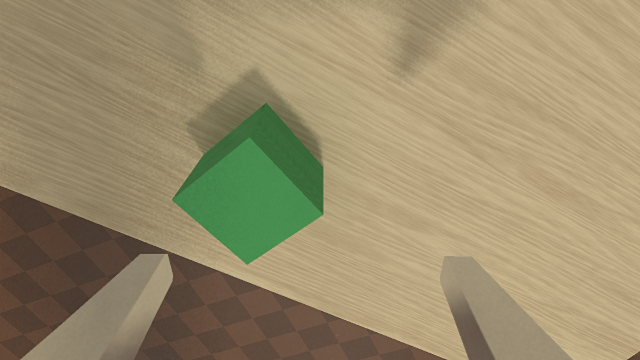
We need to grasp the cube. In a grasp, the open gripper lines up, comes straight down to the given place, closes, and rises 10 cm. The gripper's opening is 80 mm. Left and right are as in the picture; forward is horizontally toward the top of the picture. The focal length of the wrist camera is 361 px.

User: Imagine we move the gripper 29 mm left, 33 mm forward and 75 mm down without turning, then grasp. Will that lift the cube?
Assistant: No
